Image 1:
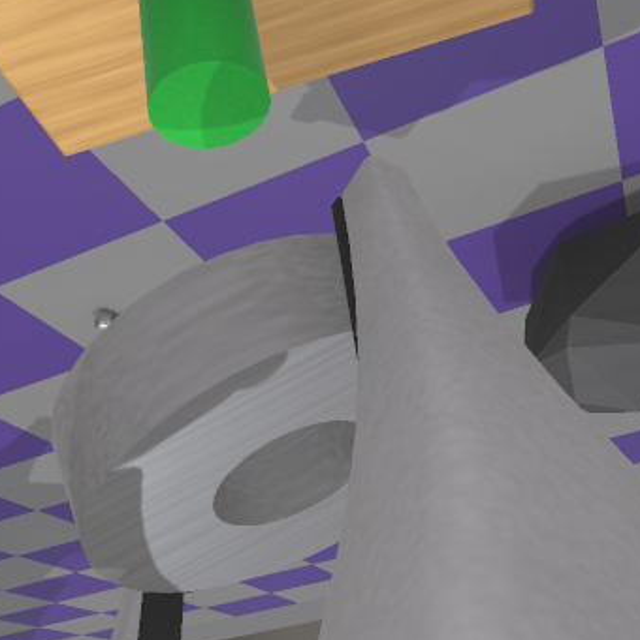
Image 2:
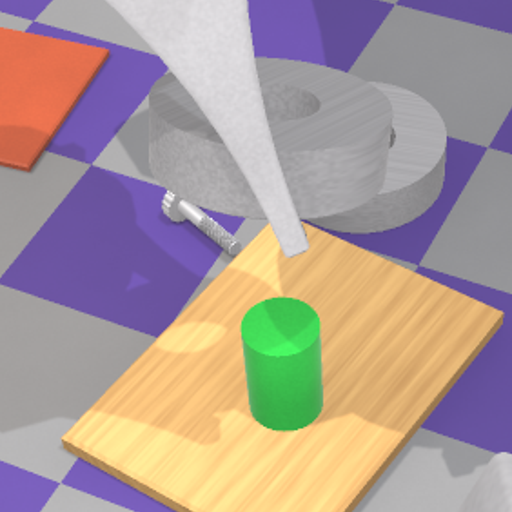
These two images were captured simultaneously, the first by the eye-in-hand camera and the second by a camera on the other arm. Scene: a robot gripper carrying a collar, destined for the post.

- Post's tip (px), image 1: x=209, y=107
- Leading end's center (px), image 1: x=247, y=381
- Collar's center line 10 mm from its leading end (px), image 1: x=284, y=455
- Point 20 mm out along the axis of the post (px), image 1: x=225, y=224
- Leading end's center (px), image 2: x=267, y=168
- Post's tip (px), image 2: x=280, y=326
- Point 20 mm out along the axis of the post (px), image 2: x=275, y=256
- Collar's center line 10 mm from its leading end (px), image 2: x=270, y=114
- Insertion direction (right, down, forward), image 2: [0.04, 0.53, 0.85]
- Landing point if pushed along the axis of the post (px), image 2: x=279, y=325
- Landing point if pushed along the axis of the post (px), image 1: x=209, y=106
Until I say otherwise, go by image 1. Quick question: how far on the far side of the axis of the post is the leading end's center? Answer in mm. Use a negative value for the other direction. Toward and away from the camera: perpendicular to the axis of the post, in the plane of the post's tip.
-0.2
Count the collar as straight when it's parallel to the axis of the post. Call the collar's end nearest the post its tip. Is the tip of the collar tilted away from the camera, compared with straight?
Yes
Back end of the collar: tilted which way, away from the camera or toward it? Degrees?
Toward the camera, 8.5°
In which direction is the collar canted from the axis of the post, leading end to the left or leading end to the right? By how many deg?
Left, 16.0°
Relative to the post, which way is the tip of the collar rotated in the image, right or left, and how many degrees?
Left, 16.0 degrees
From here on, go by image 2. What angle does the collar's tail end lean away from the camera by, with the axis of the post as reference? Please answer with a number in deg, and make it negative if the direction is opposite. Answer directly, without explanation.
16.6
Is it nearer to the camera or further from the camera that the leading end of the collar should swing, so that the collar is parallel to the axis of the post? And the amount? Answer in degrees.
Further, 16.6°
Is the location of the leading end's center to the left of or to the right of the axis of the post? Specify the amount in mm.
Left, 0.1 mm
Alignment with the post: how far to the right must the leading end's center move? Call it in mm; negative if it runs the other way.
0.1
